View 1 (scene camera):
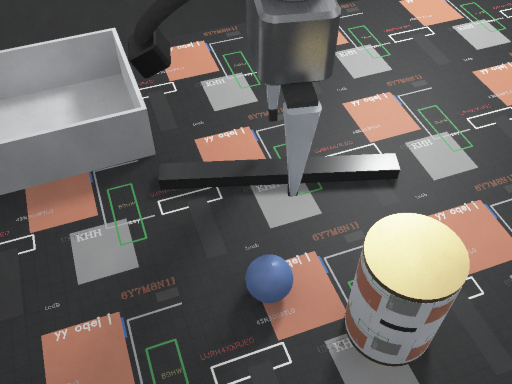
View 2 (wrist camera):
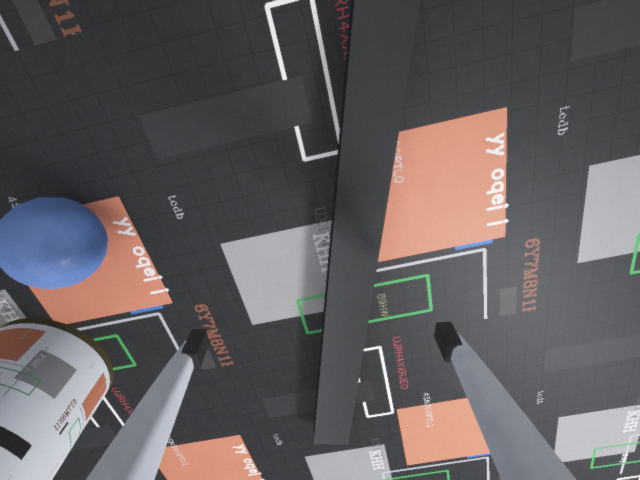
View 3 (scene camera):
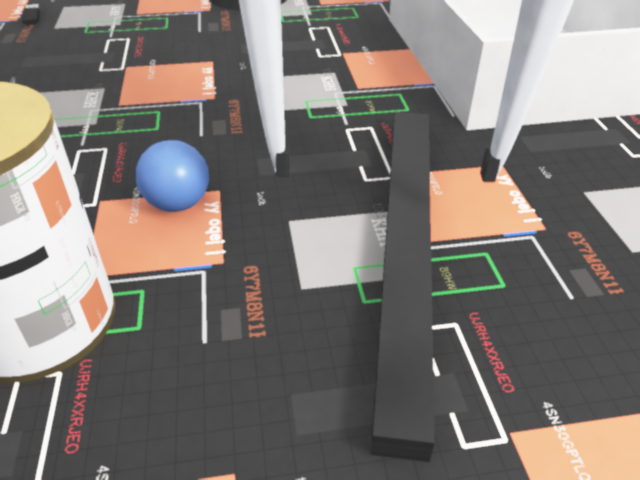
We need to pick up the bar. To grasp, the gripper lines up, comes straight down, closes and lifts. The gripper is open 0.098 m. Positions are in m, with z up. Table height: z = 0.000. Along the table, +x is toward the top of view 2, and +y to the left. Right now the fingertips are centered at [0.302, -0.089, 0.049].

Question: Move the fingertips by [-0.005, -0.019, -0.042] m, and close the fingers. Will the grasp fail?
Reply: No
